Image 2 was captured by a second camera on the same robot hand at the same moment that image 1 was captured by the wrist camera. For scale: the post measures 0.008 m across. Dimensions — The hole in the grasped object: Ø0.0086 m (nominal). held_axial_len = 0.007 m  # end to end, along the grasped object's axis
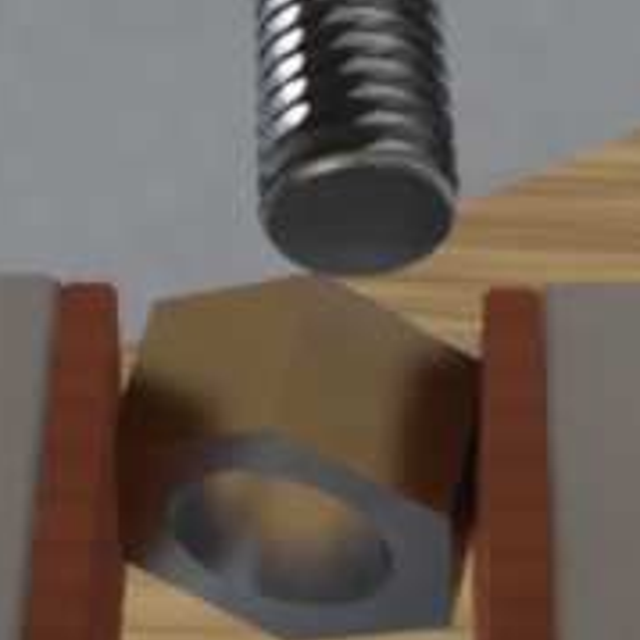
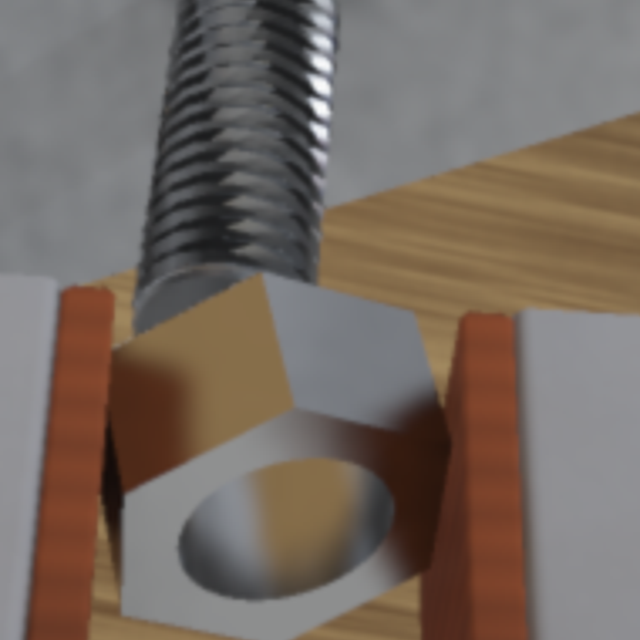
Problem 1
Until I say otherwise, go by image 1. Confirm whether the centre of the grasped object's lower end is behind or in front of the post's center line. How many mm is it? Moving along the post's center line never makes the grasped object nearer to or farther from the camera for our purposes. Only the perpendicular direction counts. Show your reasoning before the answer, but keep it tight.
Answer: Image 1: leading end at (324, 380), post at (360, 222)
Image 2: leading end at (253, 388), post at (220, 334)
Let g be the gap along the axis, d the offset away from image 1's camera, and s the offset to the right in image 1
s ≈ -1.7 mm
In image 1 it looks 5.7 mm out along the axis: 0.82 g + 0.58 d = 5.7
In image 2 it looks 2.0 mm out along the axis: 0.77 g - 0.63 d + 0.02 s = 2.0
Solving: g = 5.0 mm, d = 2.8 mm
Final answer: 2.8 mm behind
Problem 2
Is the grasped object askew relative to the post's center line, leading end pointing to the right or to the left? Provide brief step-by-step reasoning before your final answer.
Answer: Leading end at (324, 380)
10 mm back along its center line: (257, 620)
If it were straight, that would be at (334, 626)
The difference has a component of 76.3 px to the left
At about 27.89 px/mm, that's 76.3 / 27.89 = 2.7 mm
Its rear end leans asin(2.7 / 10) = 16° that way, so its leading end points to the right
Final answer: Right
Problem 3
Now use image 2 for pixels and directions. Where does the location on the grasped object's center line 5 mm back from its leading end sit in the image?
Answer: (277, 491)
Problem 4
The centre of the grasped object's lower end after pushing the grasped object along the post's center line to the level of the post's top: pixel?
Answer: (263, 291)
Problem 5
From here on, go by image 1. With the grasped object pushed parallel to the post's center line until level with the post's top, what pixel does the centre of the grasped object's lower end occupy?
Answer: (319, 268)
